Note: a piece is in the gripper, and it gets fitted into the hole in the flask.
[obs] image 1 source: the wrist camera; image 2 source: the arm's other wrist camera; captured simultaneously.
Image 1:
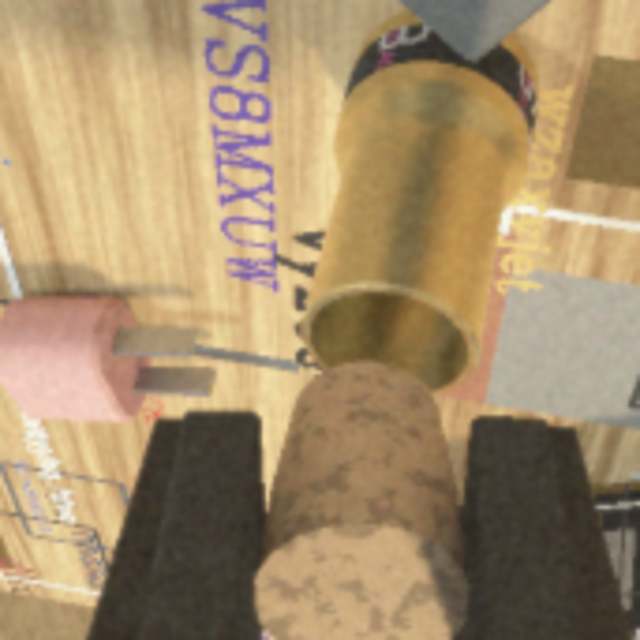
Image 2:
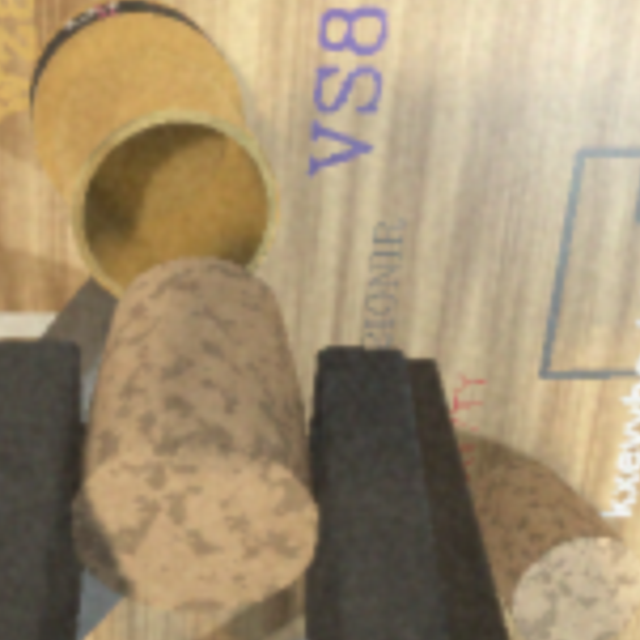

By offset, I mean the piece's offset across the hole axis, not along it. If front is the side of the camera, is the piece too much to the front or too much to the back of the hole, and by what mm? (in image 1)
Too much to the front, 6.3 mm.
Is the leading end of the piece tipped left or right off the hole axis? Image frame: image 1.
Left
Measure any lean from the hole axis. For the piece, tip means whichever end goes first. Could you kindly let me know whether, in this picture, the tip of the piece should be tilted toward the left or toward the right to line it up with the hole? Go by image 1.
The tip should be tilted toward the right.
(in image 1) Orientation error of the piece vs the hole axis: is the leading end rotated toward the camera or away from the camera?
Away
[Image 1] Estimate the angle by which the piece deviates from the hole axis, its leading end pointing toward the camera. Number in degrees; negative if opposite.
-16
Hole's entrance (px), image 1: (388, 346)
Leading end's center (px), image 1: (365, 420)
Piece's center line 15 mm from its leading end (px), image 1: (363, 508)
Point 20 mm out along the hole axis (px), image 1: (361, 473)
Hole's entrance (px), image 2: (176, 214)
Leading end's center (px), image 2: (198, 326)
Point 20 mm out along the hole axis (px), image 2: (204, 281)
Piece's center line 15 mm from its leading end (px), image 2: (196, 426)
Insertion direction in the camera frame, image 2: [-0.15, -0.44, 0.89]
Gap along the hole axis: 16.4 mm
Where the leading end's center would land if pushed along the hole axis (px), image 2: (176, 267)
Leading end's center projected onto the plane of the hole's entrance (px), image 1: (389, 315)
